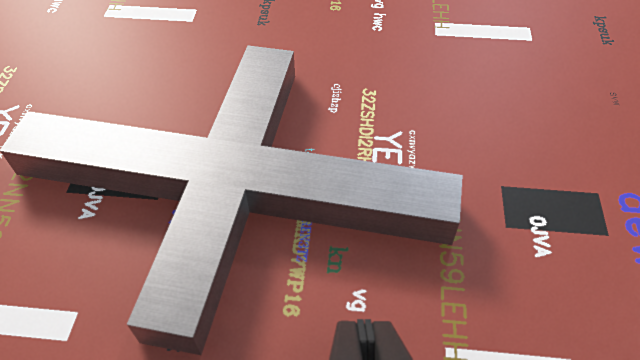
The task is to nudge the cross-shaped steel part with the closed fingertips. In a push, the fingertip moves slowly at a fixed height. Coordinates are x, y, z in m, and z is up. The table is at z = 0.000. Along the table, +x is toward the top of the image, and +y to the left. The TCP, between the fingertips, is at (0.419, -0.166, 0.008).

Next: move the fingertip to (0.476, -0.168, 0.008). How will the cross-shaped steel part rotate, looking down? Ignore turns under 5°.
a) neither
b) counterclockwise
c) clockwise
b

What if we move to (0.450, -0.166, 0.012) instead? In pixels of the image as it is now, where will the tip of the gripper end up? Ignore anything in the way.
(359, 233)

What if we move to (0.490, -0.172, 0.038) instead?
(375, 83)
